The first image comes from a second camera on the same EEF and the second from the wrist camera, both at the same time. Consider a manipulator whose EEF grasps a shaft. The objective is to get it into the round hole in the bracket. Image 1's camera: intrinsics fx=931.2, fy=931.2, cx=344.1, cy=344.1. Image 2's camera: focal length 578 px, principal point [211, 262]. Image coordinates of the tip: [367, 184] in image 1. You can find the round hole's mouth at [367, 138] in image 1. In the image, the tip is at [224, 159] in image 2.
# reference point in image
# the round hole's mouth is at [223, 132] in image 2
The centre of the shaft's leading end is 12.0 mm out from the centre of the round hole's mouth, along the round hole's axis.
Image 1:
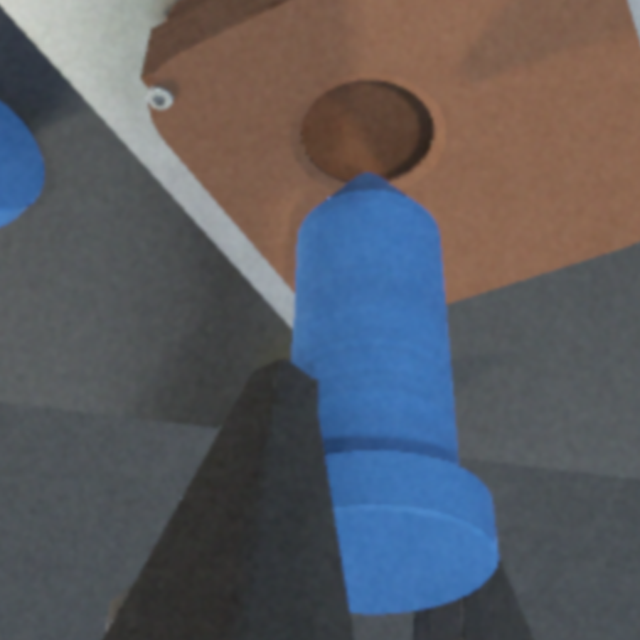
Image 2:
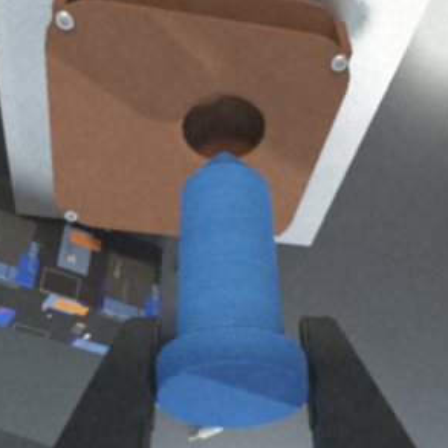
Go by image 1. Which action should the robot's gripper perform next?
It's lined up and straight, so push it straight in.
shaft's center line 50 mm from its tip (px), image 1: [371, 428]
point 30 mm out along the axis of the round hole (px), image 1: [370, 261]
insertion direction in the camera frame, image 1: [0.00, -0.79, 0.61]
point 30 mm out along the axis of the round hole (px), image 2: [225, 208]
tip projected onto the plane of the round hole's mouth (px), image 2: [223, 131]
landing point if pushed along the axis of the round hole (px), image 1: [366, 139]

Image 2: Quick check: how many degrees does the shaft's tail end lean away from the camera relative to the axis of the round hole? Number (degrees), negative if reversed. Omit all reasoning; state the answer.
0

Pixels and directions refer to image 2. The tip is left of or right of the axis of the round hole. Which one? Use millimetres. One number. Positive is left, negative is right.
0
